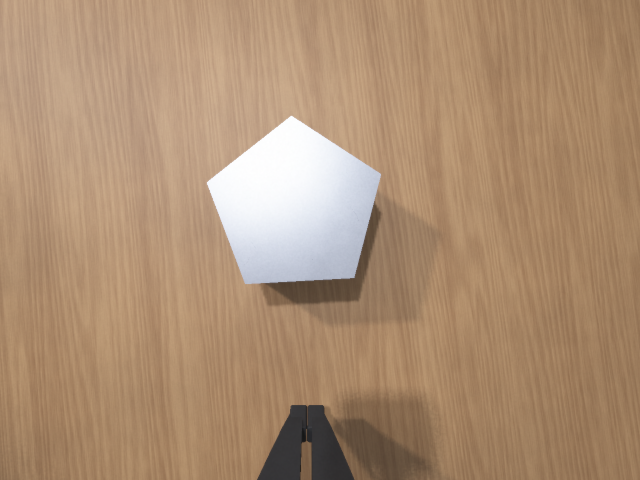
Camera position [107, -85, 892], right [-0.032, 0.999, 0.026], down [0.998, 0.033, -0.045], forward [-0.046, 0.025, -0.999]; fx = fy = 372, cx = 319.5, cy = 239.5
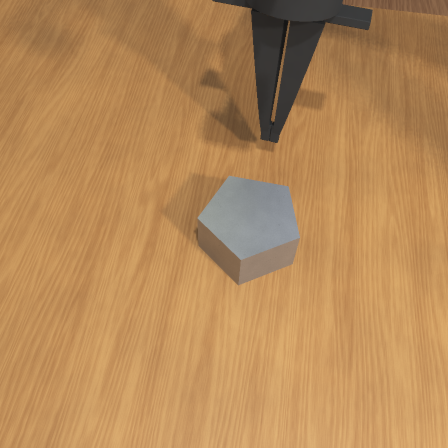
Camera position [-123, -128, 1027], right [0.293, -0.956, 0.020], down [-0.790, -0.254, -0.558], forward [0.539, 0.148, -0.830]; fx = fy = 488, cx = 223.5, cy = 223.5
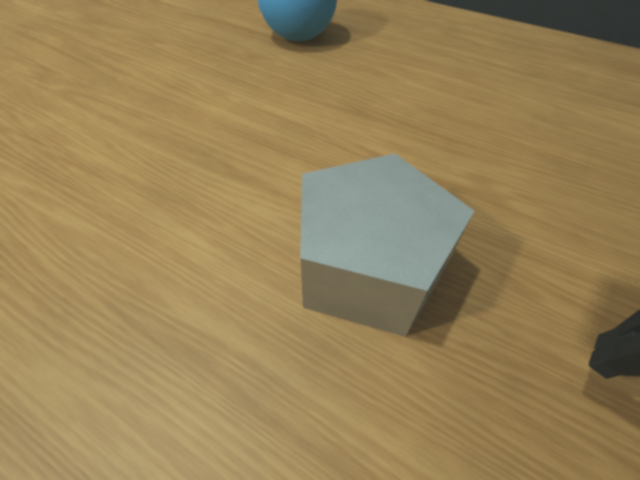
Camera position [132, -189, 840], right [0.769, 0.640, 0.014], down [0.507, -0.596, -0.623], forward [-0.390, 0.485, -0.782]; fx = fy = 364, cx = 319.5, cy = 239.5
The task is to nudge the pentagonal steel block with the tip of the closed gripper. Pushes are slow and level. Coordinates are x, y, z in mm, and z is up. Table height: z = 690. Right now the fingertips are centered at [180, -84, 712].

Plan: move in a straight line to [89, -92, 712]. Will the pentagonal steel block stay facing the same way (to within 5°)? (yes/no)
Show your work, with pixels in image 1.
The push goes from [307, 411] to [297, 219].
In image 1, it goes mostly up.
The center of mass is at [297, 211].
The push's line passes through the center of mass.
Pushing up, through the center of mass, slides it with almost no turn.
Answer: yes

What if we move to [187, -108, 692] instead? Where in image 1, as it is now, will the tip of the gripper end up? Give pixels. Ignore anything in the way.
[260, 408]

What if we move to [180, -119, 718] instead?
[230, 415]

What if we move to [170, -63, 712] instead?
[351, 390]

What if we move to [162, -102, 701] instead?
[272, 364]
